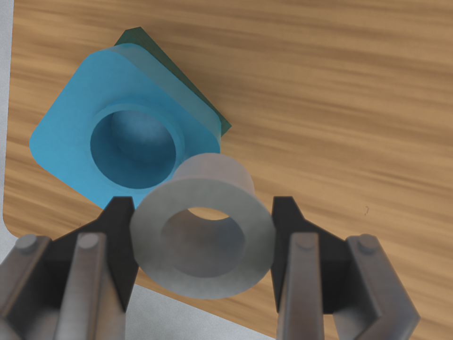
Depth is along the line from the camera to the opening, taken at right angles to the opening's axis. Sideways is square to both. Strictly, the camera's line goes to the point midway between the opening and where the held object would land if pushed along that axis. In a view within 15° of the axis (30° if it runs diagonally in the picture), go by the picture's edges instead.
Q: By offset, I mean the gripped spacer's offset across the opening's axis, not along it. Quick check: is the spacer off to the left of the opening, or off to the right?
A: It's off to the right.
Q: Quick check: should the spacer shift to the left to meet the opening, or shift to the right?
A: It should shift to the left.
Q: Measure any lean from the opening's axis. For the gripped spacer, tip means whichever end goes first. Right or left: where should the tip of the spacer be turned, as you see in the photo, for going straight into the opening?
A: left
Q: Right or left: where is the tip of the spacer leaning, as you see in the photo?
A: right
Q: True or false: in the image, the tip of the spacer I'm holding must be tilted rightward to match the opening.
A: False
